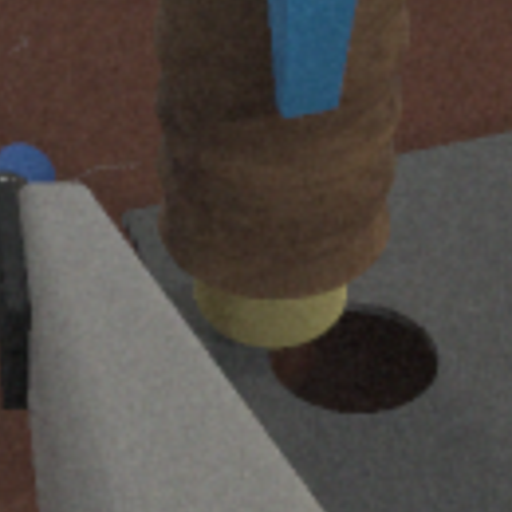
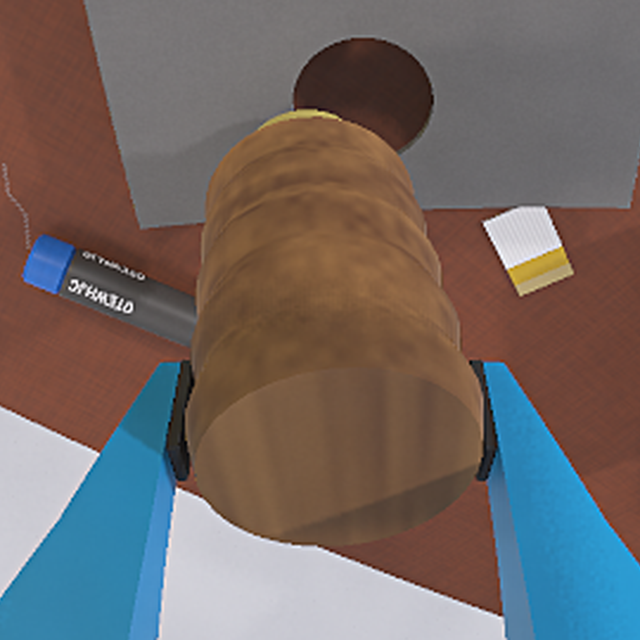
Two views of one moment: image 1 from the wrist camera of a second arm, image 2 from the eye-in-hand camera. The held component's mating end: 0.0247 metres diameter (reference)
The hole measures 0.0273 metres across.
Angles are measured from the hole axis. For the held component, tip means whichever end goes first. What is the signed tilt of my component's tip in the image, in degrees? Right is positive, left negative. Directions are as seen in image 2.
-5°
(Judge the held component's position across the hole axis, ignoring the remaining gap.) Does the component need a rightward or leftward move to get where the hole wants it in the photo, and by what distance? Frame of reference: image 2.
Rightward, 11.4 mm
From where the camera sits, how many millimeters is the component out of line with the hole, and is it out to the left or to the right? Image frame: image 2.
11.4 mm, to the left
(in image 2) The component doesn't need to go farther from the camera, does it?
No, it doesn't.
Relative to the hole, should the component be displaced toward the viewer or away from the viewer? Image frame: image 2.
Toward the viewer
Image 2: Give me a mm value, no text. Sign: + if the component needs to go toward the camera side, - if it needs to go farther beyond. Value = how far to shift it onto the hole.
10.7
